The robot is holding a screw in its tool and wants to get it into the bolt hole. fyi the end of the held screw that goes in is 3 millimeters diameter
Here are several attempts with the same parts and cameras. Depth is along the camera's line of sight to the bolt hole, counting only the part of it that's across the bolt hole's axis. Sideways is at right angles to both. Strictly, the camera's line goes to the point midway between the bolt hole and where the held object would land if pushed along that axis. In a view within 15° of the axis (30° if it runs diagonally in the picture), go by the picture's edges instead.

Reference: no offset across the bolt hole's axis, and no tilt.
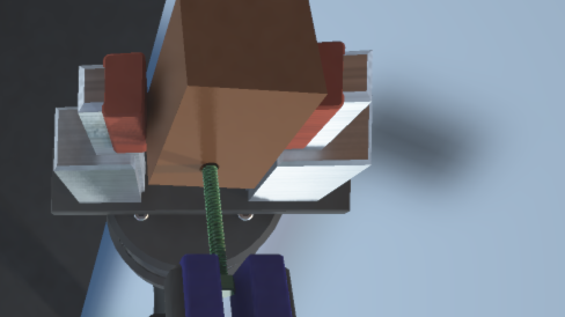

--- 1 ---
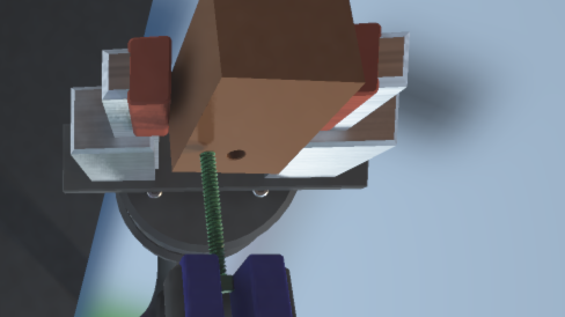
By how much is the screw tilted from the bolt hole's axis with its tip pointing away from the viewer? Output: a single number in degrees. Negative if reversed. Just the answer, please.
-10

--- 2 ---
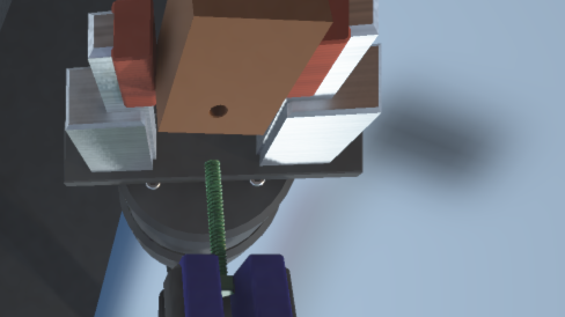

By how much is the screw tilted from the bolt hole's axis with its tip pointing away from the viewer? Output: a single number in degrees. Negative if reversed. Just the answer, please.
-5

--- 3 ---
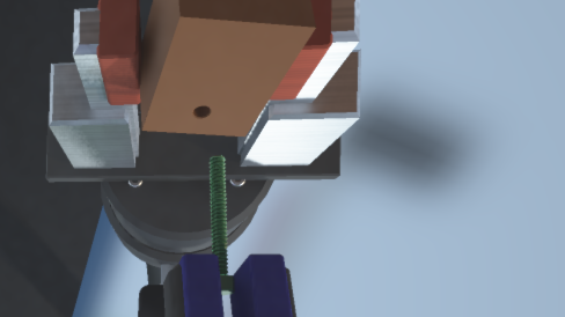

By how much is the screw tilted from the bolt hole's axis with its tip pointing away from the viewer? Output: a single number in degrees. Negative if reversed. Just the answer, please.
-8

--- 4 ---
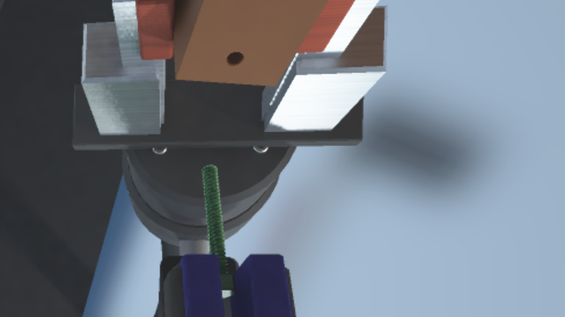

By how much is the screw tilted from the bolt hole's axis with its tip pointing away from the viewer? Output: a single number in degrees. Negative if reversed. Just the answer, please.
-1

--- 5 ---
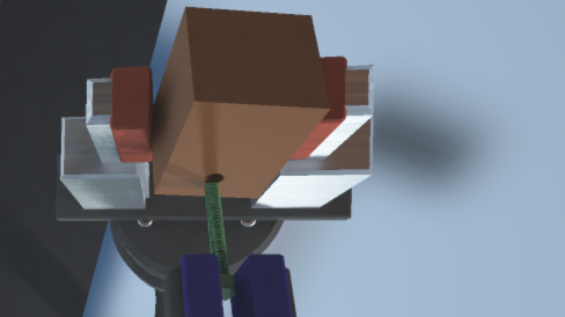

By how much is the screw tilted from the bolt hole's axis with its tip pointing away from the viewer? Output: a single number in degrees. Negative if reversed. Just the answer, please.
+13

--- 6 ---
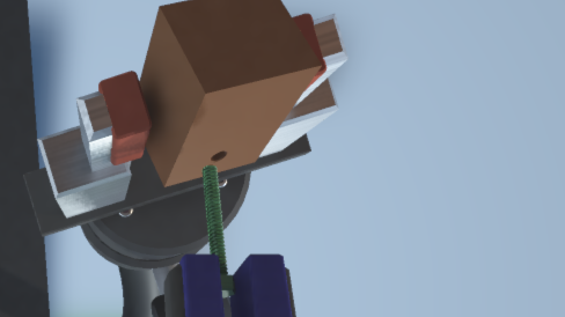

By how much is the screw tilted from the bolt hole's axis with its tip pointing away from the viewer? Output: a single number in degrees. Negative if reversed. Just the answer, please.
+10
